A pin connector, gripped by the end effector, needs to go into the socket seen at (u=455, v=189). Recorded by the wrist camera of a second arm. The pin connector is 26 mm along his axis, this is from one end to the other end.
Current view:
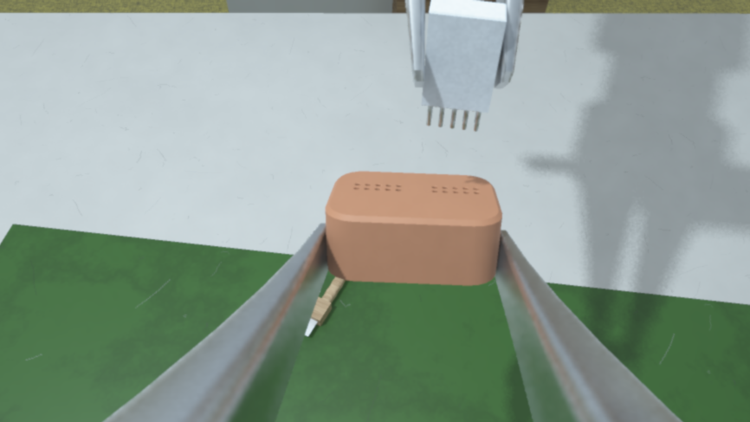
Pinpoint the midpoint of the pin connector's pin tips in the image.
[452, 123]

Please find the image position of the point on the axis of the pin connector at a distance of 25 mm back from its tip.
[467, 13]

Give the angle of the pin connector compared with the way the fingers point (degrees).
42°

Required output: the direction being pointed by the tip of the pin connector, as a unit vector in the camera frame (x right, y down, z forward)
[-0.06, 0.65, 0.76]

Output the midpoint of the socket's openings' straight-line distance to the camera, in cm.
13.3 cm

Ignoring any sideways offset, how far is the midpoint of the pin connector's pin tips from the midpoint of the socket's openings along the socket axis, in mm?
19 mm

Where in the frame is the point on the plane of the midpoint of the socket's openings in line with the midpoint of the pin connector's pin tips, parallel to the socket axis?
[447, 202]

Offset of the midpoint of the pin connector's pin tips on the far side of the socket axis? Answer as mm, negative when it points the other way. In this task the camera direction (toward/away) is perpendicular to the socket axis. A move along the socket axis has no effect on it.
-8

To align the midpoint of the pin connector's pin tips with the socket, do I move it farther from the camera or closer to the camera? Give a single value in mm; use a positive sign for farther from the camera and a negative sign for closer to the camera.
8

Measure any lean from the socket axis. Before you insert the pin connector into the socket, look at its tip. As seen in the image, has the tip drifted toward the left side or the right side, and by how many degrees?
The left side, 3 degrees

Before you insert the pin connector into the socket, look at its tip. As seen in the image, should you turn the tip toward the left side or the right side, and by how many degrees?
The right side, 3 degrees

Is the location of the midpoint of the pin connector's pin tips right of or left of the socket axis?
Left

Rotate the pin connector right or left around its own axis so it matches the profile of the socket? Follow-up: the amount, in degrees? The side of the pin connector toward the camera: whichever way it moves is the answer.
Right, 5°

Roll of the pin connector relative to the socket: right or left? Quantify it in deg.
Left, 5°

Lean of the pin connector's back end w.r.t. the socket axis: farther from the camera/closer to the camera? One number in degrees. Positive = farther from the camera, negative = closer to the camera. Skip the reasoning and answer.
-23

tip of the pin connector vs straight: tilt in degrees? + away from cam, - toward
+23°

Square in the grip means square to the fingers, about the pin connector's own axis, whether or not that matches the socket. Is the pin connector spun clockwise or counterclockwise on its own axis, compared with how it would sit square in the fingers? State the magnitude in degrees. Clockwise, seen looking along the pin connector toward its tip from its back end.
Clockwise, 6°
